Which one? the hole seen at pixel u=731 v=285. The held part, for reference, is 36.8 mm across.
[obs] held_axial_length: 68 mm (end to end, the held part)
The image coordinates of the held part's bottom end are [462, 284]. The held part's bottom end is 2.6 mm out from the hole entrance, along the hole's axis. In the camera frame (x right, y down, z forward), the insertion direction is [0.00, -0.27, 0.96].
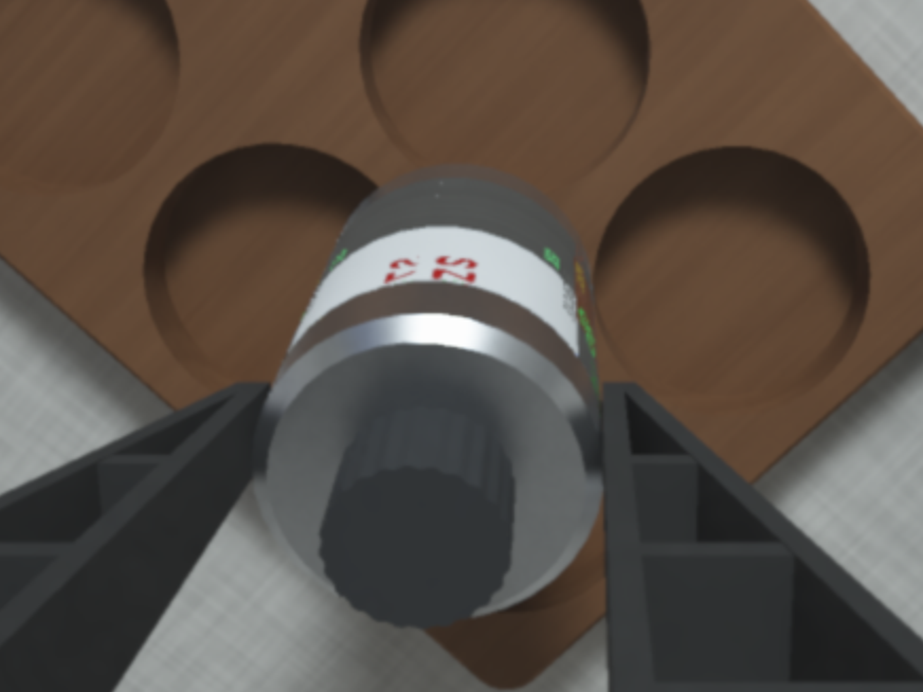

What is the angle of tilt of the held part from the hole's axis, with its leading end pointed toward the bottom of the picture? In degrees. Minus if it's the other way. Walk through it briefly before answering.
Leading end at [462, 284]
50 mm back along its center line: [432, 456]
If it were straight, that would be at [420, 393]
The difference has a component of 64.9 px toward the bottom of the picture
At about 8.87 px/mm, that's 64.9 / 8.87 = 7.3 mm
Its back end leans asin(7.3 / 50) = 8° that way, so its leading end points toward the top of the picture
Answer: -8
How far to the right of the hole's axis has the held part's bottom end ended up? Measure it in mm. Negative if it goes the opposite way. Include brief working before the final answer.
Leading end at [462, 284], hole at [731, 285]
Gap along the axis ≈ 2.6 mm
Pushed straight in, it lands at [464, 280]
Its miss has a component of 267.6 px to the left
Scale that way ≈ 6.94 px/mm
Offset = 267.6 / 6.94 = 38.6 mm
Answer: -38.6
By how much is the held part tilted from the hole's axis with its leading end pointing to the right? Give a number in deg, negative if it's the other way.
-1
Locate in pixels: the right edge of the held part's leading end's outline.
[577, 283]
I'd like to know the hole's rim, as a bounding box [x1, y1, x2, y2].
[593, 147, 870, 415]
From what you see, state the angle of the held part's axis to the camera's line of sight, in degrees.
22
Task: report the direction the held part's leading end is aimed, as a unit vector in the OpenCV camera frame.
[-0.02, -0.41, 0.91]
